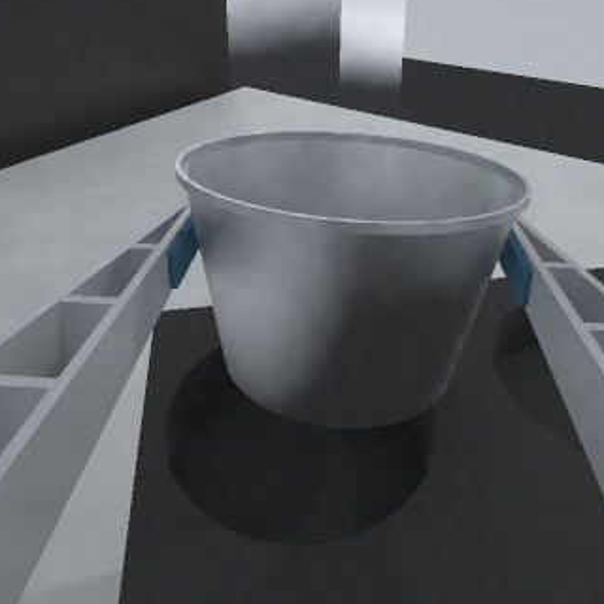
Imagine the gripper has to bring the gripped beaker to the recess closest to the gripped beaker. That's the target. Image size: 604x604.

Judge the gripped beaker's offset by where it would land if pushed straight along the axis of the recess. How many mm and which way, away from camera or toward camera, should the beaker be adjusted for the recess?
6.7 mm toward the camera.
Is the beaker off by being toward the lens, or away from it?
Away from the lens, 6.7 mm.
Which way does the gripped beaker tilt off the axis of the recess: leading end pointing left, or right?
left
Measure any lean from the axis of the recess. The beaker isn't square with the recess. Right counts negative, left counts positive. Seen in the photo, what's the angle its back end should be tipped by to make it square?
3°
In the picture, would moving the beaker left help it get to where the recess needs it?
Yes
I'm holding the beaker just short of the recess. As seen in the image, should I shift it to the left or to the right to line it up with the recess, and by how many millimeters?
To the left, 8.6 mm
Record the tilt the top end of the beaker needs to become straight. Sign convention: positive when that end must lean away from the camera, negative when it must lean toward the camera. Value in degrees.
-10°
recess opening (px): (300, 411)
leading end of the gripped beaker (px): (336, 352)
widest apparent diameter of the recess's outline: 271 px
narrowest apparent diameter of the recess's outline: 220 px
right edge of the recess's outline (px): (433, 414)
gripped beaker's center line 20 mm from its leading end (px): (342, 276)
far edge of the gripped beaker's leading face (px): (334, 300)
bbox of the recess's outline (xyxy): [164, 324, 435, 544]
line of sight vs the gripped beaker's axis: 58°
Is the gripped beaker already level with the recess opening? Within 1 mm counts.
no
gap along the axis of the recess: 12.3 mm
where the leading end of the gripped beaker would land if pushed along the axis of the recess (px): (335, 390)
